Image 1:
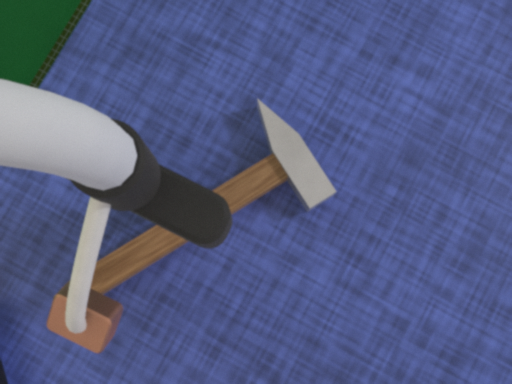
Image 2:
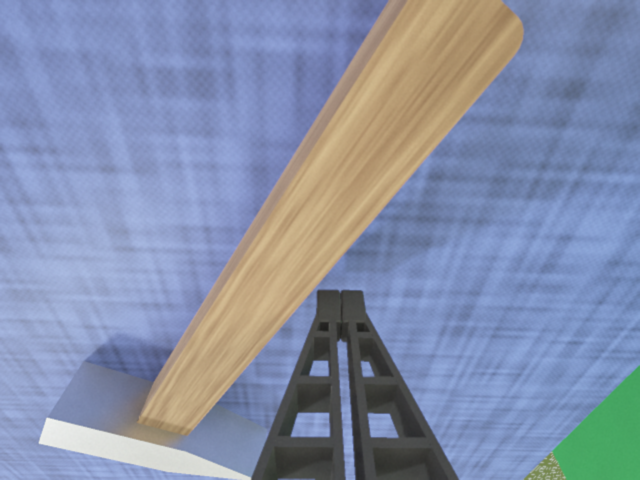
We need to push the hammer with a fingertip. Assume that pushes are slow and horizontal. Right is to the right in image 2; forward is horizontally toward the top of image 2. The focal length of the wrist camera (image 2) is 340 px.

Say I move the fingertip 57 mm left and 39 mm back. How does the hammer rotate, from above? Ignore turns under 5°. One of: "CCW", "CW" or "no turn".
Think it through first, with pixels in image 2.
The push goes from [339, 300] to [211, 359].
In image 2, it goes mostly left.
The center of mass is at [160, 413]. Projected to the push's height, it's at [162, 408].
The push's line passes above the center of mass.
Pushing left, above the center of mass, turns it counterclockwise.
Answer: CCW
